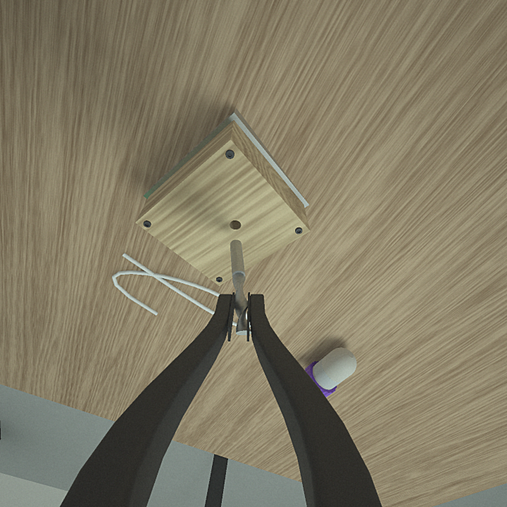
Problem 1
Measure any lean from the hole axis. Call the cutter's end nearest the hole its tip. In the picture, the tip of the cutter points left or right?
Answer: left
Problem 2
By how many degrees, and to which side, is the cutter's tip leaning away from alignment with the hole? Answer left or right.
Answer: 5 degrees, left
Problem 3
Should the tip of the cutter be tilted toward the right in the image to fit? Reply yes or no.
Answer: yes
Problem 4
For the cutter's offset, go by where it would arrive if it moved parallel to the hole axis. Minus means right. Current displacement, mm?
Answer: -1 mm
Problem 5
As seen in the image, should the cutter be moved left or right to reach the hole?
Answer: Left
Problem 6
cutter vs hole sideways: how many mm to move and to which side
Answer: 1 mm, left
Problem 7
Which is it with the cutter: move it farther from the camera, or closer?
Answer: Move it closer to the camera, 4 mm.
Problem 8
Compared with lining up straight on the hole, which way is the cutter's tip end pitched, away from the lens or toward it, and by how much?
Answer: Away from the lens, 4°
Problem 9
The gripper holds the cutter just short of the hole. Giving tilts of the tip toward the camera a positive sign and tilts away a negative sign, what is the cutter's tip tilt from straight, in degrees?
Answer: -4°
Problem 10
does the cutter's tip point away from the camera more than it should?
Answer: yes
